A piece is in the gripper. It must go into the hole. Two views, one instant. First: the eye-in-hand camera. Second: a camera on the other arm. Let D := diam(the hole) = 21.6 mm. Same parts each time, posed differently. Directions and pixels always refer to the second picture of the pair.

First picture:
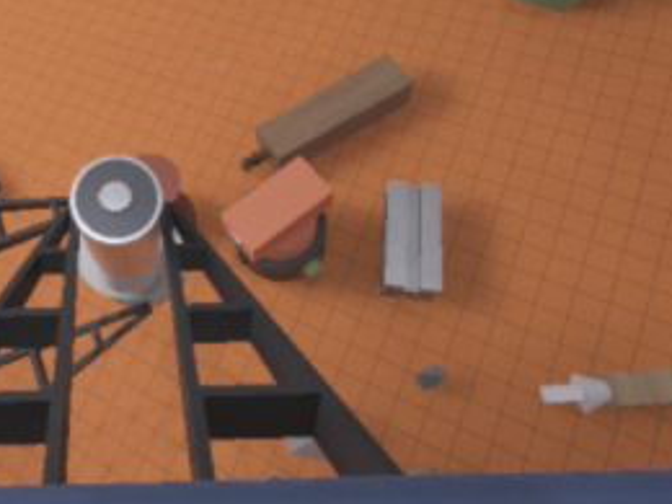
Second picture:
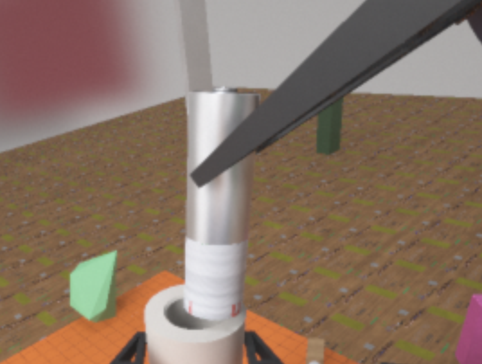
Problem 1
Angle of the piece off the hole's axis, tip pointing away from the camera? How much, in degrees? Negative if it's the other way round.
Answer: -8.8
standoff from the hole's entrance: 2 mm

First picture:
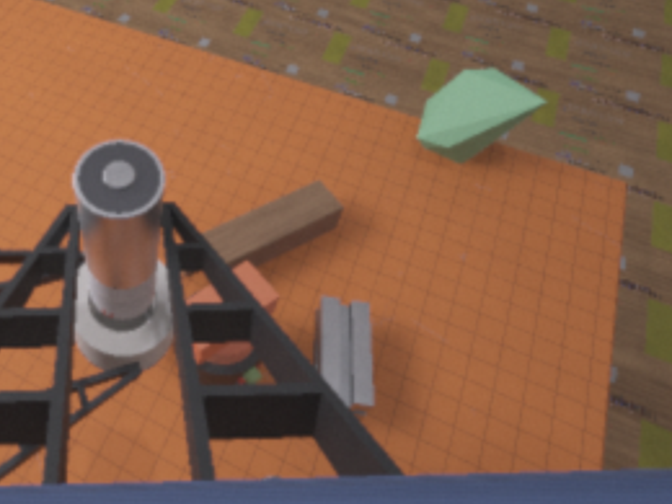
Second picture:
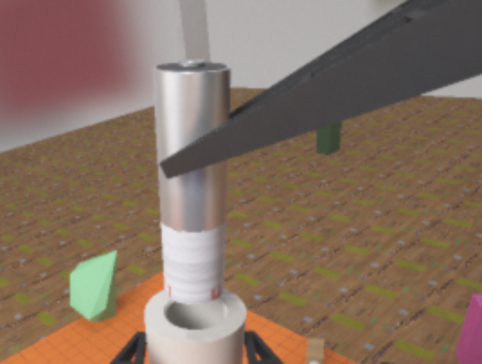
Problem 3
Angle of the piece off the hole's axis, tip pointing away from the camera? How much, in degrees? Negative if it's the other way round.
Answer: 0.0
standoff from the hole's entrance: 9 mm

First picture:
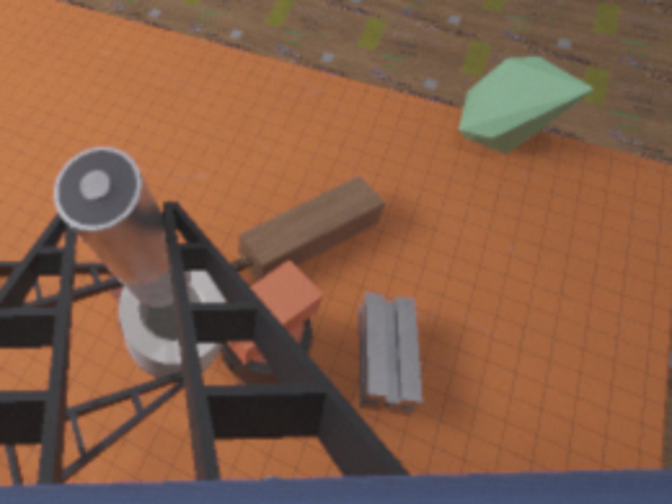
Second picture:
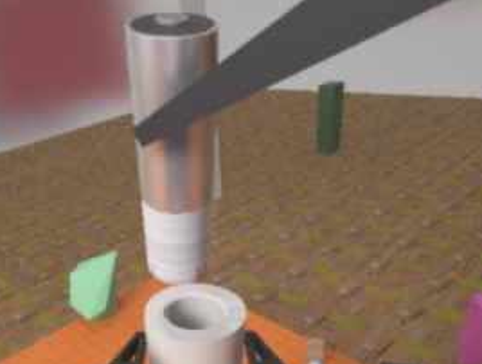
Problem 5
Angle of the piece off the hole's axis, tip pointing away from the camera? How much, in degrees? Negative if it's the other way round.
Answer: +11.2
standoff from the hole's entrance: 21 mm

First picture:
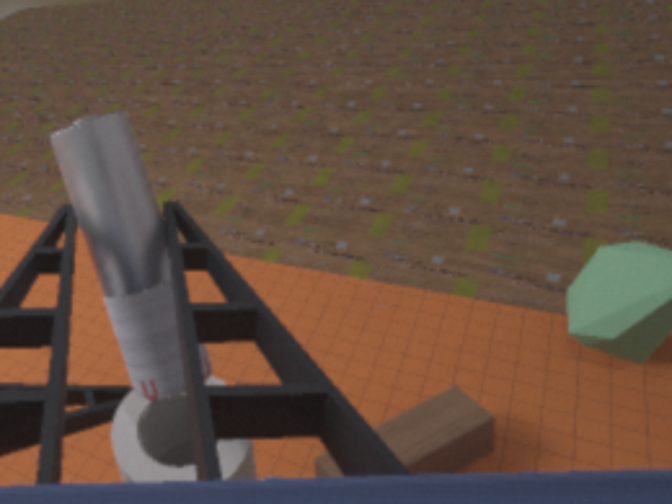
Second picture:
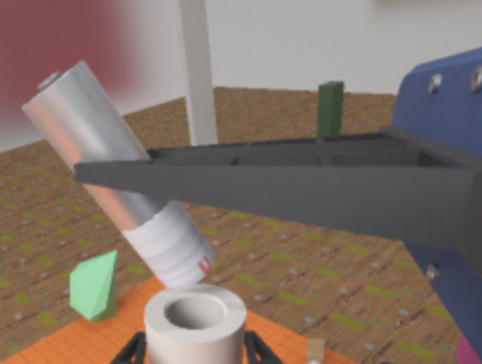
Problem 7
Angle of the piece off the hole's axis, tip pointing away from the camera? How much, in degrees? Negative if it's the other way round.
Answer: +2.3
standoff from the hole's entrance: 16 mm

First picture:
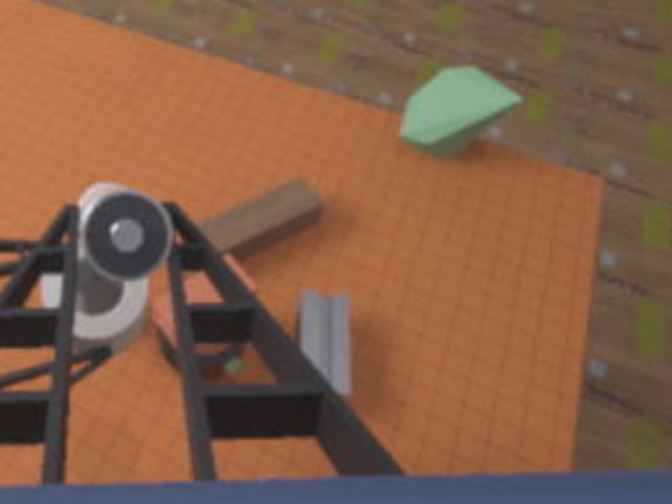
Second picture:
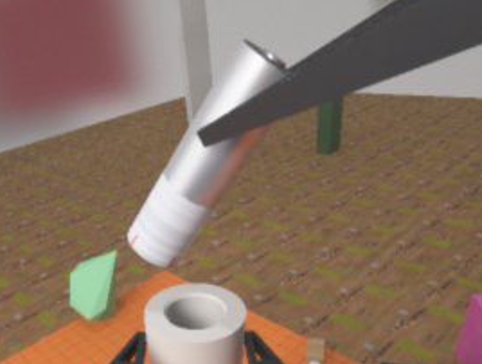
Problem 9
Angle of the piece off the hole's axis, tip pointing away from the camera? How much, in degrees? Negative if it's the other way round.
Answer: +6.9
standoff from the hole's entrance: 21 mm
